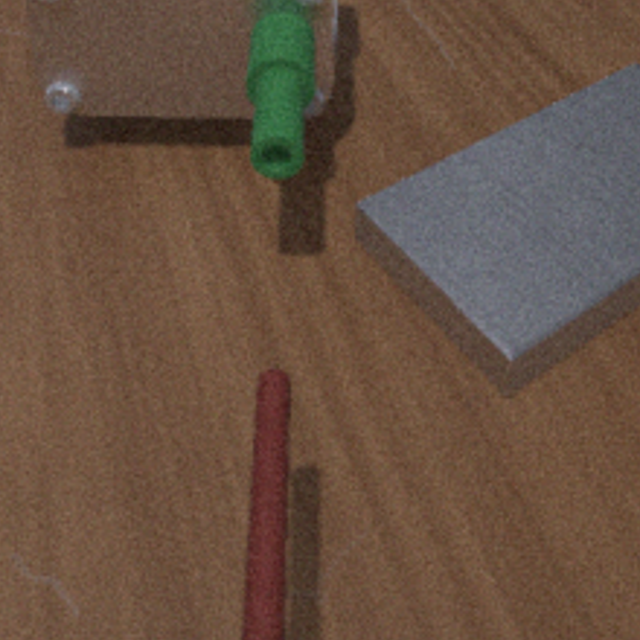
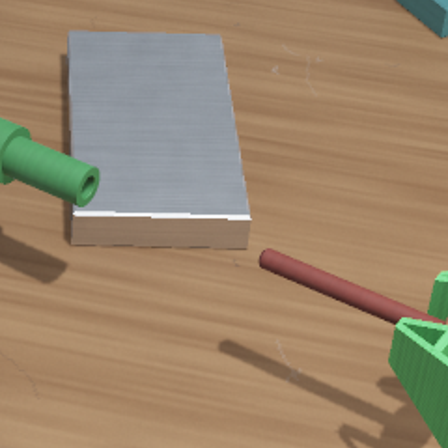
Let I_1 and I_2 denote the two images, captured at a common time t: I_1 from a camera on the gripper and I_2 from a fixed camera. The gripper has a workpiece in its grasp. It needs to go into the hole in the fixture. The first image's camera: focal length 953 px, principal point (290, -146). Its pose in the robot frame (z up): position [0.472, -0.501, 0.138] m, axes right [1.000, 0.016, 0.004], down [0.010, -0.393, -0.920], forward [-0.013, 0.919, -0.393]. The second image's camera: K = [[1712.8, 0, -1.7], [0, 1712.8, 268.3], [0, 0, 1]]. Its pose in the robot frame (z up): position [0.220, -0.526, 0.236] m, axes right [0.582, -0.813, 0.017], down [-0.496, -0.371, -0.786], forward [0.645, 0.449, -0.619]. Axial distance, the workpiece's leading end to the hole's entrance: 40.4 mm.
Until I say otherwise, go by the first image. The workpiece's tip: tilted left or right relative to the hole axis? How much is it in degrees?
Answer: 0 degrees

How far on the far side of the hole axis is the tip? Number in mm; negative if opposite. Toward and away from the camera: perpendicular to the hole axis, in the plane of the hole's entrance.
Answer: -0.1
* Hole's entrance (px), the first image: (276, 158)
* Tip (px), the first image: (274, 376)
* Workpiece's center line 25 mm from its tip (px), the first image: (265, 593)
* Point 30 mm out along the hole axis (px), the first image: (269, 308)
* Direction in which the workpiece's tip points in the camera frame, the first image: [0.02, -0.39, 0.92]
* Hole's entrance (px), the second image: (88, 187)
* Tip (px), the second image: (262, 256)
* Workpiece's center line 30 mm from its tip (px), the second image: (401, 315)
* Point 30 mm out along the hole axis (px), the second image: (213, 240)
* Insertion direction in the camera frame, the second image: [-0.81, -0.37, 0.45]
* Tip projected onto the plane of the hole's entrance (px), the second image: (91, 184)
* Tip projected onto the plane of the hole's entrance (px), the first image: (283, 158)
